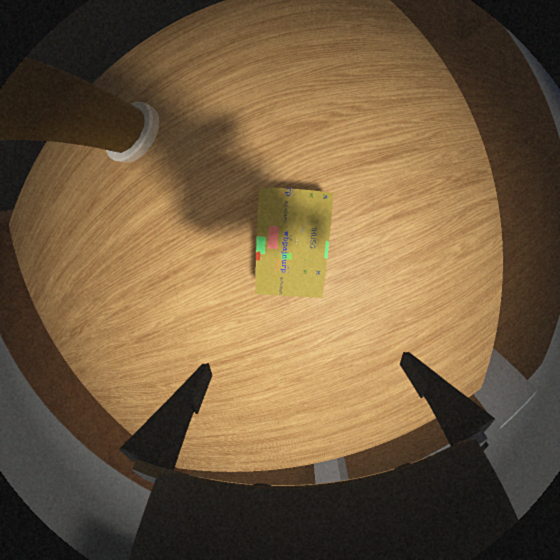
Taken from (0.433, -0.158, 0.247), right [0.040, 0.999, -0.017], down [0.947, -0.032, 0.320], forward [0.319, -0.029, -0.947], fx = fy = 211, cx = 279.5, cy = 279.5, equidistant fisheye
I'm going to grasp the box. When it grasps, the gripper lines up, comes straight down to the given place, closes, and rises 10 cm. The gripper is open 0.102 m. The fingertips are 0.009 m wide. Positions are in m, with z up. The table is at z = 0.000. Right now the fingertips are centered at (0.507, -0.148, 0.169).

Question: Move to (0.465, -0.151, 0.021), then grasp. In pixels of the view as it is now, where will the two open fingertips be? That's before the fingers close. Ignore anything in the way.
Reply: (244, 242) and (337, 238)

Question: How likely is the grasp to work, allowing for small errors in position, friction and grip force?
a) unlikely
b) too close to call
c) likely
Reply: c

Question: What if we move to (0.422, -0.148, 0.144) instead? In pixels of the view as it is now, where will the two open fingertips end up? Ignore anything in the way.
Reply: (202, 196) and (399, 192)

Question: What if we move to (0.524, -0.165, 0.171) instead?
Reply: (188, 388) and (367, 386)

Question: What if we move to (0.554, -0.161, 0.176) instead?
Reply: (205, 424) and (365, 421)

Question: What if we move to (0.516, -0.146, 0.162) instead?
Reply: (220, 372) and (395, 361)

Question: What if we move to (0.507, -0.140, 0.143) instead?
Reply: (234, 342) and (394, 332)

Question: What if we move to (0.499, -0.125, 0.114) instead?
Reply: (261, 308) and (395, 300)

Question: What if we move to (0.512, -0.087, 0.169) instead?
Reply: (328, 374) and (468, 346)
